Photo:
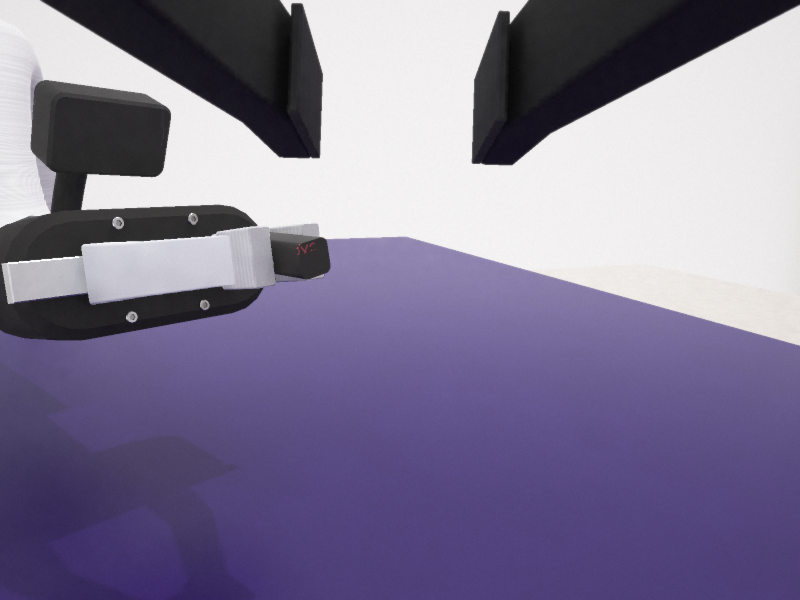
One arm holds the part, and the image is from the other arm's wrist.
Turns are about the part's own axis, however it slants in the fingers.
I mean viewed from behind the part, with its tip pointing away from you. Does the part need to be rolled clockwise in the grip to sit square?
no
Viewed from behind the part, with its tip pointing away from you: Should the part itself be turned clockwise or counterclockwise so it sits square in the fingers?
counterclockwise
